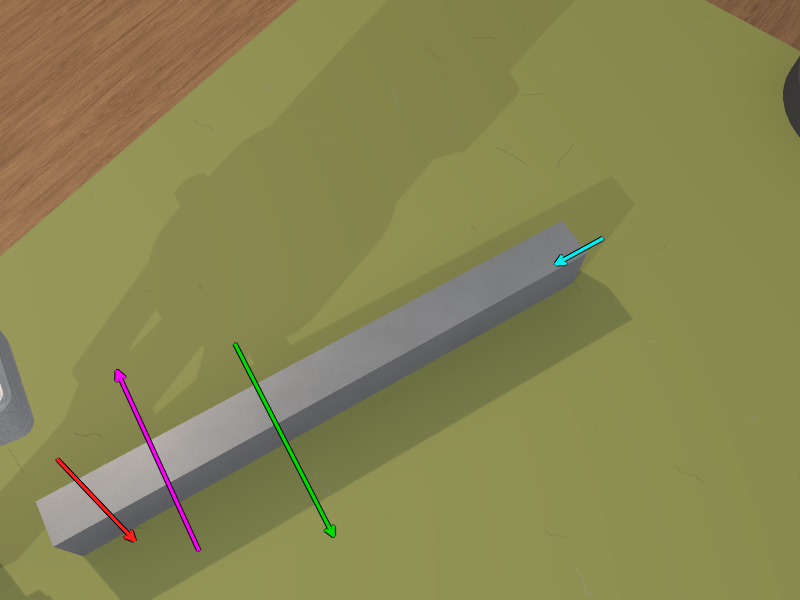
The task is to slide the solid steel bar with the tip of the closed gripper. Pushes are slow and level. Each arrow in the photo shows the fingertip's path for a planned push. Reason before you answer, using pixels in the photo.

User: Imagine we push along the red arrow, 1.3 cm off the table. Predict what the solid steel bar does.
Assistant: Center of mass: (334, 380)
Path: (57, 459) to (133, 539)
Looking along the push, its line passes 9.9 cm right of the center of mass.
Pushing on the right turns it counterclockwise.
Answer: It slides, and turns counterclockwise by about 15° (seen from above).
